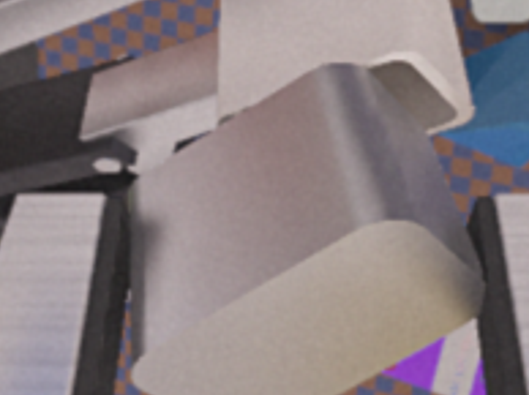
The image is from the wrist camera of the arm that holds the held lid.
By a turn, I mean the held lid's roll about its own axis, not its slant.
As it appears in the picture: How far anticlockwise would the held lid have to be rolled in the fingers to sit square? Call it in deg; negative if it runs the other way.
-33.1

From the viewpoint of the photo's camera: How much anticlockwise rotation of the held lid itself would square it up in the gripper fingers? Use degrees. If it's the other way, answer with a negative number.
-33.1

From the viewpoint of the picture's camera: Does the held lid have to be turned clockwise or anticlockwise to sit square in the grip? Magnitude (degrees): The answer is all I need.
33.1° clockwise

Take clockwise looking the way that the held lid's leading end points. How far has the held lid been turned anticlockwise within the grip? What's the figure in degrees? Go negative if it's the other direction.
33.1
